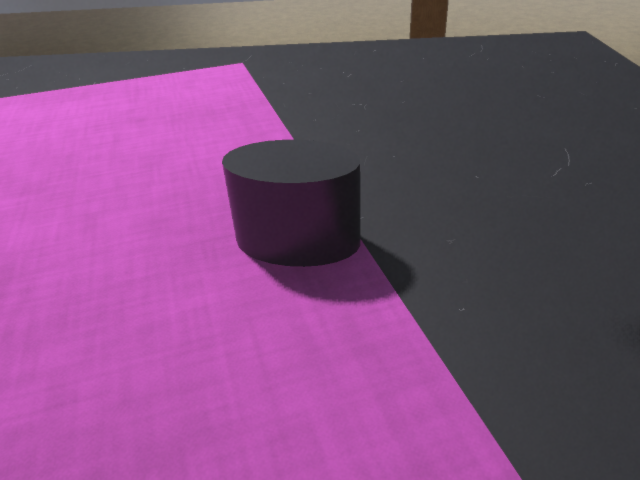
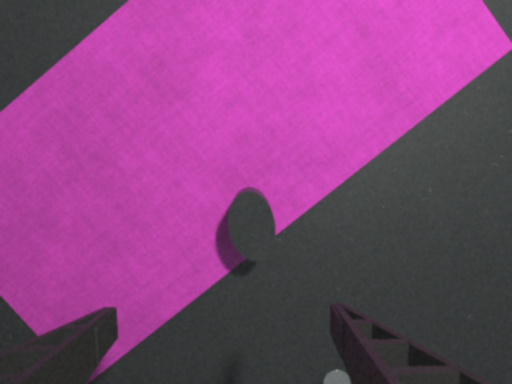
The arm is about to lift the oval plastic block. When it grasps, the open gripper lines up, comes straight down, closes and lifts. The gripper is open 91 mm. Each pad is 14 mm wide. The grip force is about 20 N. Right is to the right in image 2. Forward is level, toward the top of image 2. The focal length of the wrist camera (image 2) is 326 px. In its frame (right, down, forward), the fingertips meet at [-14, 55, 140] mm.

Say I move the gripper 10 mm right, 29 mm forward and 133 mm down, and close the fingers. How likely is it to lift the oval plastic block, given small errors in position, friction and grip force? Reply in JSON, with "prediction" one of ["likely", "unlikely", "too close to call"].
{"prediction": "likely"}

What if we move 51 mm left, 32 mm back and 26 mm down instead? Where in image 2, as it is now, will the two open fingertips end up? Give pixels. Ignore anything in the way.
[42, 356] and [218, 353]

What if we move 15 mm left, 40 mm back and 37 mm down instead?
[122, 358] and [286, 355]
